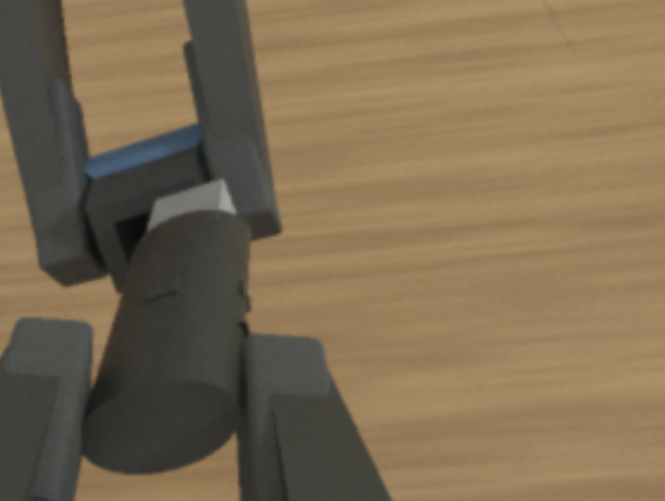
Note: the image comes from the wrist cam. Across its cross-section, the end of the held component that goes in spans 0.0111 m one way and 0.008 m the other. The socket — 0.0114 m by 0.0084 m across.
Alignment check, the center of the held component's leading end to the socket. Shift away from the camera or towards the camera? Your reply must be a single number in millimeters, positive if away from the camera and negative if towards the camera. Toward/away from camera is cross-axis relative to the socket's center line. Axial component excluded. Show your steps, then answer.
Tip at (198, 211), socket at (155, 235)
Gap along the axis ≈ 0.5 mm
Pushed straight in, it lands at (198, 210)
Its miss has a component of 28.9 px towards the camera
Scale that way ≈ 5.96 px/mm
Offset = 28.9 / 5.96 = 4.8 mm
Answer: +4.8
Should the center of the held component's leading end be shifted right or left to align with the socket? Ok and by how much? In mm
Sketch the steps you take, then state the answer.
Tip at (198, 211), socket at (155, 235)
Gap along the axis ≈ 0.5 mm
Pushed straight in, it lands at (198, 210)
Its miss has a component of 40.5 px right
Scale that way ≈ 6.34 px/mm
Offset = 40.5 / 6.34 = 6.4 mm
Answer: left, 6.4 mm
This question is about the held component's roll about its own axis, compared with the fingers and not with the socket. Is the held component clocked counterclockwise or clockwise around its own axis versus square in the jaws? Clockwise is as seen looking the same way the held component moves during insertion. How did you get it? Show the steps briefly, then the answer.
Across its tip, its midline runs from (166, 221) to (230, 201)
Square in the fingers, that would run from (164, 208) to (232, 214)
So it's rolled about 24° counterclockwise
Answer: counterclockwise
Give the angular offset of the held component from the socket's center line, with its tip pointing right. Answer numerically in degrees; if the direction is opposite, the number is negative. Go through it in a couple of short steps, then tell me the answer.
Tip at (198, 211)
50 mm back along its center line: (170, 361)
If it were straight, that would be at (194, 357)
The difference has a component of 23.3 px left
At about 8.72 px/mm, that's 23.3 / 8.72 = 2.7 mm
Its back end leans asin(2.7 / 50) = 3° that way, so its tip points right
Answer: +3
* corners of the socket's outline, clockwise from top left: (113, 222), (181, 201), (198, 248), (130, 269)
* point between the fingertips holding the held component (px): (165, 378)
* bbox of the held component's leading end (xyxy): [158, 179, 238, 242]
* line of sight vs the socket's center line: 21°
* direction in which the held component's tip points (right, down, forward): [0.11, -0.30, 0.95]
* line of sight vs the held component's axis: 21°
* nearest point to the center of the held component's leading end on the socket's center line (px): (155, 236)
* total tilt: 3°
